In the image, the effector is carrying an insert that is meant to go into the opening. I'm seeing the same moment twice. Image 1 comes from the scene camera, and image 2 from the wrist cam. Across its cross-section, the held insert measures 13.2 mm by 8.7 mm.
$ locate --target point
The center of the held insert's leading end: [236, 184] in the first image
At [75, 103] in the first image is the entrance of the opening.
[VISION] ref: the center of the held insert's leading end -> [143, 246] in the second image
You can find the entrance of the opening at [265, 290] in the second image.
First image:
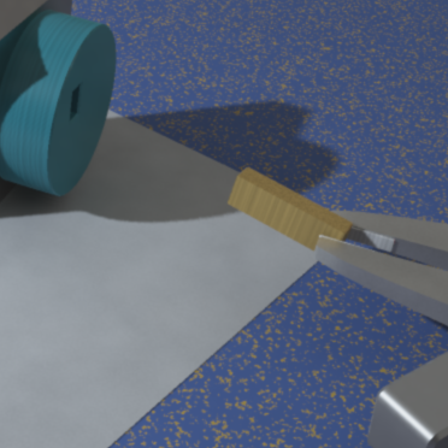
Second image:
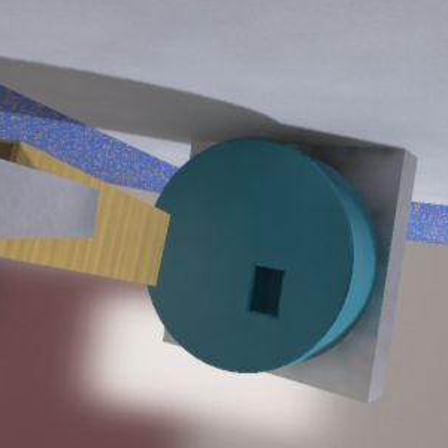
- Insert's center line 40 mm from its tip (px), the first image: [331, 235]
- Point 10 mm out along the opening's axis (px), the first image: [99, 110]
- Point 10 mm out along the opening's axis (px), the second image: [249, 291]
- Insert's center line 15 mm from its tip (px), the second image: [103, 233]
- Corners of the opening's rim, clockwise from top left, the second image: [254, 265], [282, 270], [275, 317], [248, 310]
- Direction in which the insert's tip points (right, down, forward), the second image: [0.40, 0.18, 0.90]
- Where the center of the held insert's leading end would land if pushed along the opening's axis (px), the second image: [294, 259]
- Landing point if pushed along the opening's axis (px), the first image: [66, 134]
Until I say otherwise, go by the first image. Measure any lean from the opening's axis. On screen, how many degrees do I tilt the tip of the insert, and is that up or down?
12°, down
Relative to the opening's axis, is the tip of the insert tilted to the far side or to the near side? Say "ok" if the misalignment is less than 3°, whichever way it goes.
Far side
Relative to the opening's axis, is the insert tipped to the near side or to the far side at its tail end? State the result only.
Near side
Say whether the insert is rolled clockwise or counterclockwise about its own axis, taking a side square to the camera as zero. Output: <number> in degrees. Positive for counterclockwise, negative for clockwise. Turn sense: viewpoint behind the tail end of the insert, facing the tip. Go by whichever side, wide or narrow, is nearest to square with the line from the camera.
+34
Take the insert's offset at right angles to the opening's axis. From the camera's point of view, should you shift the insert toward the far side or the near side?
The far side
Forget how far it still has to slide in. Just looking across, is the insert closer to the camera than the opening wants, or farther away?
closer
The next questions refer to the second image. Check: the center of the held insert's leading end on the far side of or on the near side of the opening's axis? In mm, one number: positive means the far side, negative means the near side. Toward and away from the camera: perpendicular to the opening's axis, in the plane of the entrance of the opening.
-8.9
